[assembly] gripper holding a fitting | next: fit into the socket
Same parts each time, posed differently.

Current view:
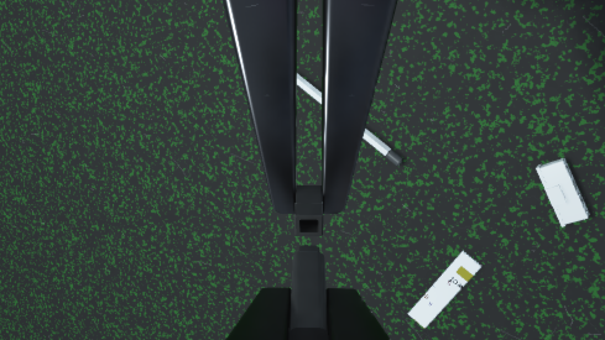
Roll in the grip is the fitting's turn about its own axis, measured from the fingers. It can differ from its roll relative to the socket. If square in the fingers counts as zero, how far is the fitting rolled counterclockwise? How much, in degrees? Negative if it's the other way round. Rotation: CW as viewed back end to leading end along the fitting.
0
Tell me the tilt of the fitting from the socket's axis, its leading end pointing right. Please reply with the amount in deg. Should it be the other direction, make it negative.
0
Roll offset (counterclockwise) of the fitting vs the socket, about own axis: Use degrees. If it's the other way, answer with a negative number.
0
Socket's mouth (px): [308, 226]

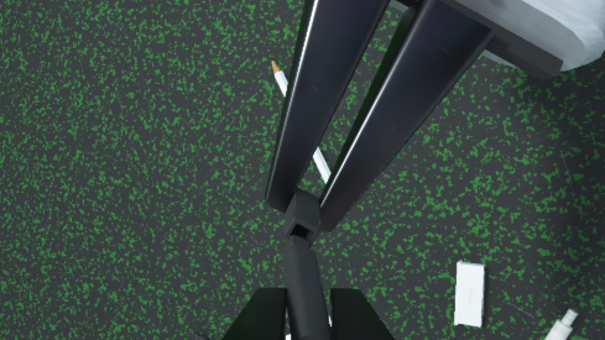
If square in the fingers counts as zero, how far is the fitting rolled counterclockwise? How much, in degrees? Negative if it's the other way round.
-28
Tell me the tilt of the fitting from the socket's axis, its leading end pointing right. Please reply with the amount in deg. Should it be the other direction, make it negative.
-6
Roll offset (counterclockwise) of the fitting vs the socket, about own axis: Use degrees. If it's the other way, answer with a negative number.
0
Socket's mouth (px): [302, 233]

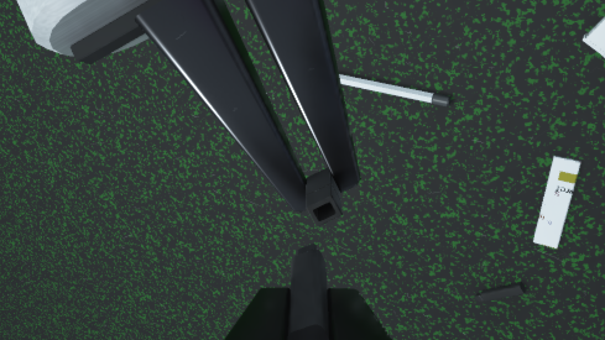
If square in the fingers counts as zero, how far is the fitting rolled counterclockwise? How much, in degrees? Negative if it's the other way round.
+23
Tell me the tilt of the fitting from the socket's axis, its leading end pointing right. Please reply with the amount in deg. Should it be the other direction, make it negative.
0
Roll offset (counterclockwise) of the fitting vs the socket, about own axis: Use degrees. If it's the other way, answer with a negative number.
-5
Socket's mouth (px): [324, 211]

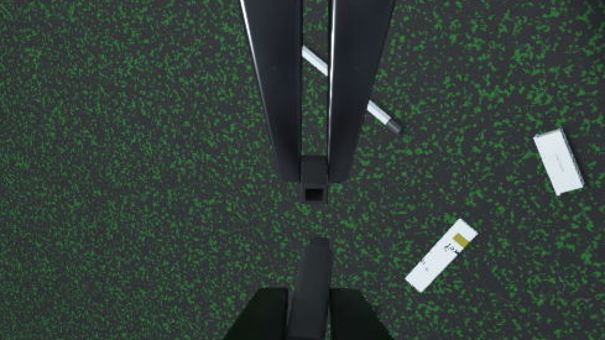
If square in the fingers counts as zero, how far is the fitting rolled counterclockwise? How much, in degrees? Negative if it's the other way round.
0
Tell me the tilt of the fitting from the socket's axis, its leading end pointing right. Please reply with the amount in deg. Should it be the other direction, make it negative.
+6
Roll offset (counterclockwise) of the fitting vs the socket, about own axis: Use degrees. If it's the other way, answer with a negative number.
+1
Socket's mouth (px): [314, 194]

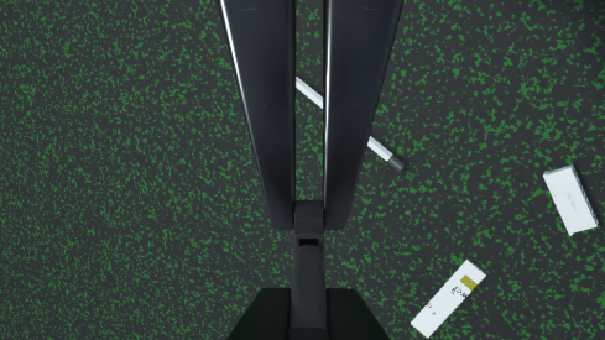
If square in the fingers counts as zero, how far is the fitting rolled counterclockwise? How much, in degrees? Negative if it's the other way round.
0
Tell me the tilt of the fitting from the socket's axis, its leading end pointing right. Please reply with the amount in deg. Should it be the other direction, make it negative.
0
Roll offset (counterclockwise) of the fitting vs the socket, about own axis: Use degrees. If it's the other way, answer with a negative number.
0
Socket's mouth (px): [308, 245]

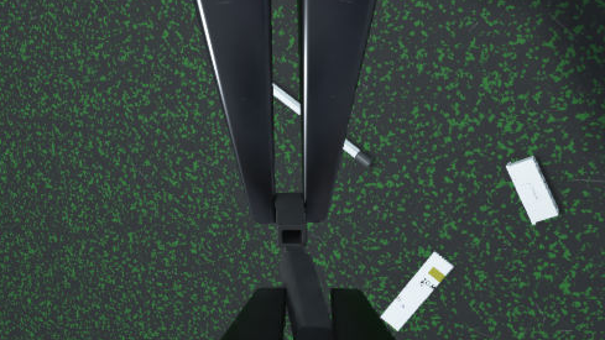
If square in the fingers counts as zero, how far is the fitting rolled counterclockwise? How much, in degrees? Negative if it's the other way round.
-12
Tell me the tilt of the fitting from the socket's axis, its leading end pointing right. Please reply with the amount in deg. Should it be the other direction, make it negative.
-4
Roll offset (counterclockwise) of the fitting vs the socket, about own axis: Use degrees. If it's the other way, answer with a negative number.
-12
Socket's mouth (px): [292, 236]

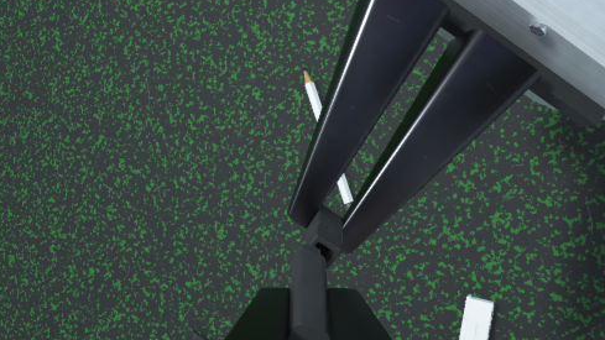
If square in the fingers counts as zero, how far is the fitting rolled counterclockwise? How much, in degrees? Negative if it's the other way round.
-19
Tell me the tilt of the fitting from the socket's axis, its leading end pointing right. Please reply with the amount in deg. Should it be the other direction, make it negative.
-3
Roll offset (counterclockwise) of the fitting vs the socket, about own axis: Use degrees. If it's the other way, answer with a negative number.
+15
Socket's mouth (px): [322, 252]

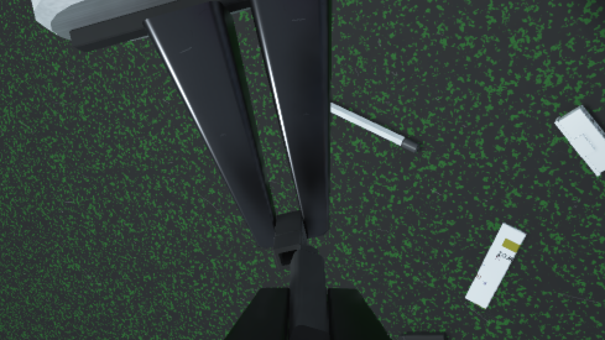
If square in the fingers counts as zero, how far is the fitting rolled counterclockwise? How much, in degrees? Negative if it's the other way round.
-19
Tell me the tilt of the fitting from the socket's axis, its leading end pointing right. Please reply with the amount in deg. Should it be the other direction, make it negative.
-1
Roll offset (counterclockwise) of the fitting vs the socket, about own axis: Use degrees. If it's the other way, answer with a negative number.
-34
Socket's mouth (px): [289, 257]
